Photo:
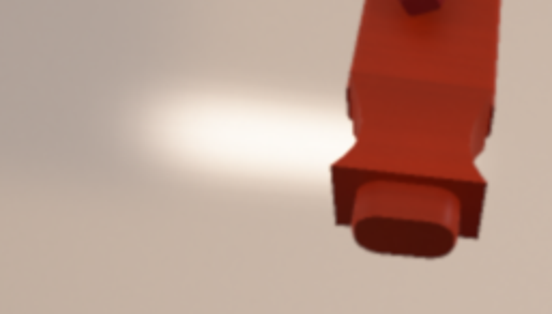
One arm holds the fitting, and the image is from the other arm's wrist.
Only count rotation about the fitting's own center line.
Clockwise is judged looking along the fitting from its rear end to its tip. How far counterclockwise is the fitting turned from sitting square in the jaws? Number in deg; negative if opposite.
27
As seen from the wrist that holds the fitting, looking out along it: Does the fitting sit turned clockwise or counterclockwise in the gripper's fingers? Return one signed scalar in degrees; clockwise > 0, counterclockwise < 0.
-27
